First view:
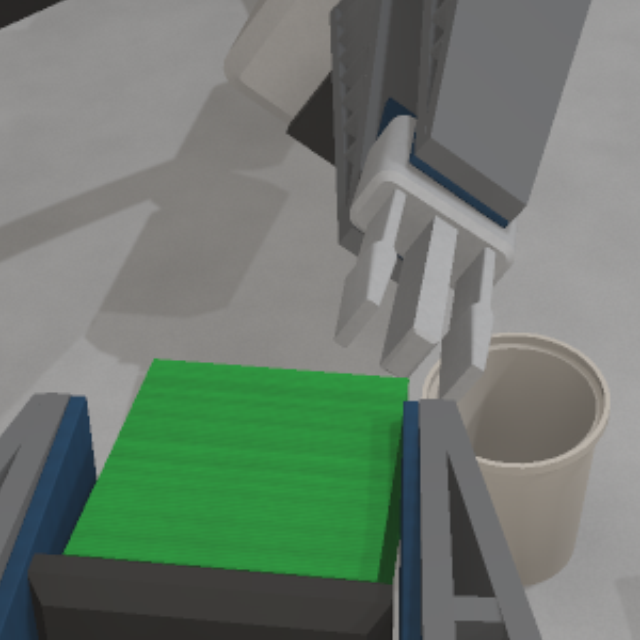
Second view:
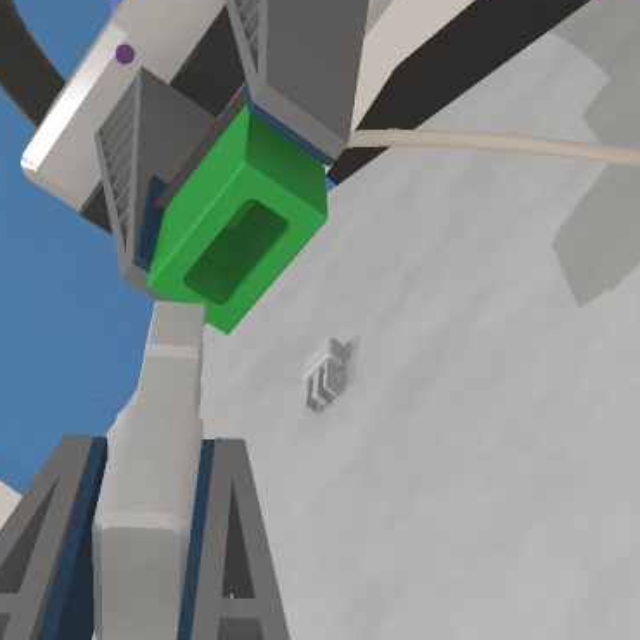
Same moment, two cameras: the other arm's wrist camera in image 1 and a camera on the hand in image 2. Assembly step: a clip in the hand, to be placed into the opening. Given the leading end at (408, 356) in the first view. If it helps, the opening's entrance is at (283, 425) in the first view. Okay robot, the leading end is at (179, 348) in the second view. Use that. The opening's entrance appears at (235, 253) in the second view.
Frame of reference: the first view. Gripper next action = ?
Twist the clip 32.3° clockwise, as seen from its tail end. Move the clip 11.0 mm left and 2.8 mm away from the camera. Then guide it straight in.

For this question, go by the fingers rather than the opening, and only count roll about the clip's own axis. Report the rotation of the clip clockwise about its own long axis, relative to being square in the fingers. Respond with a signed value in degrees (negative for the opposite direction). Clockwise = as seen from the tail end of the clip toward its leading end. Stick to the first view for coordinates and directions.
2.8

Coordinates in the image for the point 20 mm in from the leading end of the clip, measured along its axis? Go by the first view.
(427, 260)

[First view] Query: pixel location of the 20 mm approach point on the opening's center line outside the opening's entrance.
(316, 312)

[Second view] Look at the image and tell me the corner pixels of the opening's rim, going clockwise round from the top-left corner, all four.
(249, 194), (293, 224), (222, 308), (179, 282)

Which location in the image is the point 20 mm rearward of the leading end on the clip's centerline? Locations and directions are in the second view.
(164, 442)

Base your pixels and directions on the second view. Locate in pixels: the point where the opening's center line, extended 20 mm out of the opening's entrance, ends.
(227, 327)

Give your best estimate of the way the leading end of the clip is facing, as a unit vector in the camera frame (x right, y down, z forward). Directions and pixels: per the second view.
[-0.02, -0.51, 0.86]

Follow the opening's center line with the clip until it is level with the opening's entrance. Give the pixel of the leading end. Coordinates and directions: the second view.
(186, 304)

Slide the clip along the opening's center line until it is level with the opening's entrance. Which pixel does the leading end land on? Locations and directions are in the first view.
(397, 428)

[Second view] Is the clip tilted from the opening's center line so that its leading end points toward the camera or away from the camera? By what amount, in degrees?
1.3° toward

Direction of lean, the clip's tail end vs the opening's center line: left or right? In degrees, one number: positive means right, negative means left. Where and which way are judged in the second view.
0.6
